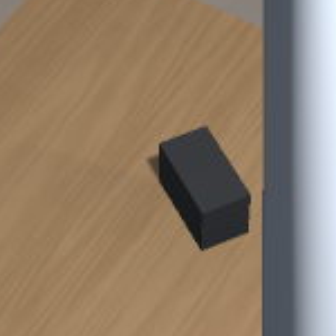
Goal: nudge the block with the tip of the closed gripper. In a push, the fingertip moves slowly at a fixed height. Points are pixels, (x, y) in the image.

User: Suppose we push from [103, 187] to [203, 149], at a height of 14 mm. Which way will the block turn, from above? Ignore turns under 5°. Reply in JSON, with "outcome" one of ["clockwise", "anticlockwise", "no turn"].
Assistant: {"outcome": "clockwise"}
